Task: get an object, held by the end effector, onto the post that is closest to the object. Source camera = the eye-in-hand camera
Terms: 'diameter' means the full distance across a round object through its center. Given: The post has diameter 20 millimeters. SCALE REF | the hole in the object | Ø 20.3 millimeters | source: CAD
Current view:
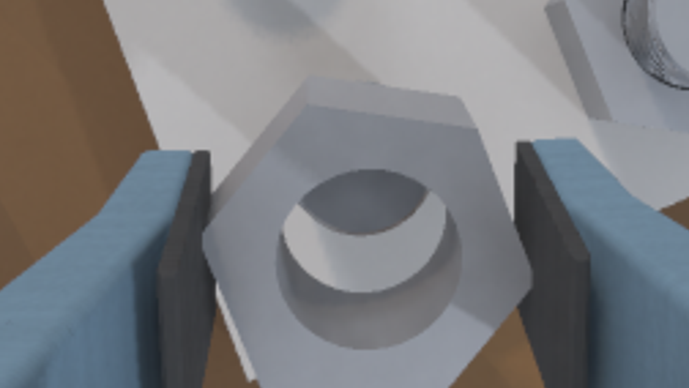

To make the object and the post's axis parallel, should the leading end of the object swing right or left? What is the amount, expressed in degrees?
0 deg
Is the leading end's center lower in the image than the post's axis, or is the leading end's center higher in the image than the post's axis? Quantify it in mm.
Lower, 6.2 mm
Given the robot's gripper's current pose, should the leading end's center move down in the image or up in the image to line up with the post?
Up
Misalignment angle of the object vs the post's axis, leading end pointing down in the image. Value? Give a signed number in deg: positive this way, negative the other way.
-11
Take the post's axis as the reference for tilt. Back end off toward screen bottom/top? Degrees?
Toward screen bottom, 11°
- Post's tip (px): x=361, y=159
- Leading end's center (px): x=364, y=212
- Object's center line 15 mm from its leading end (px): x=368, y=254
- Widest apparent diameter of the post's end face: 144 px
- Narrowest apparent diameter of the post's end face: 142 px
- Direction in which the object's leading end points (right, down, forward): [-0.08, -0.11, 0.99]
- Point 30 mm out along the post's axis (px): x=369, y=178
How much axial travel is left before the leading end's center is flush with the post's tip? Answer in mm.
Can't tell exactly from nearly end-on: about 0 to 17 mm. A side view would help.
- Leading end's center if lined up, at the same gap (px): x=362, y=162
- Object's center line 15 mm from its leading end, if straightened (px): x=367, y=227
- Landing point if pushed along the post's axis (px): x=363, y=208
